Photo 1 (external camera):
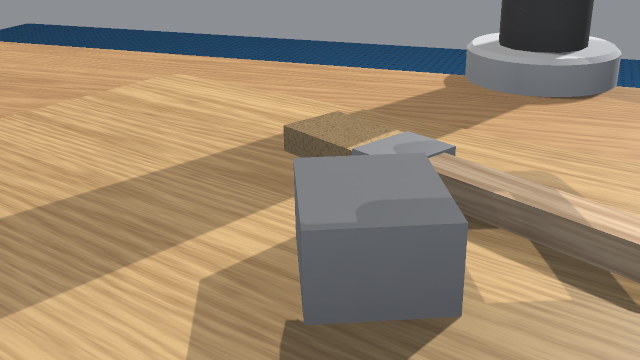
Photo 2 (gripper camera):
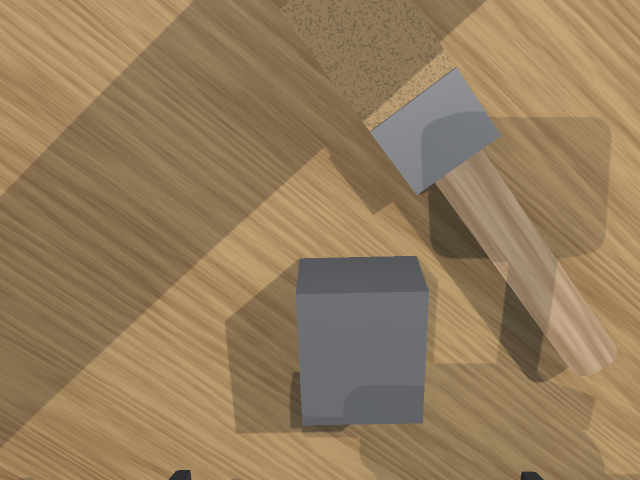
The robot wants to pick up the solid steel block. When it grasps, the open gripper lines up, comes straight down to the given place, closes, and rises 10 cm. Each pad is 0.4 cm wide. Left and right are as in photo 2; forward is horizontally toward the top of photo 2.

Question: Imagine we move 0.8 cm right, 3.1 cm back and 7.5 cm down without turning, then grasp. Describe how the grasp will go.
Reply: It's held firmly, and lifts cleanly.

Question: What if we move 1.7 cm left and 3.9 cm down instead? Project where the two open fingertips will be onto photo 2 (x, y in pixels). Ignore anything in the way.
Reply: (164, 378) and (426, 379)

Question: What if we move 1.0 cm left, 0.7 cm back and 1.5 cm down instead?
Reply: (168, 453) and (462, 454)
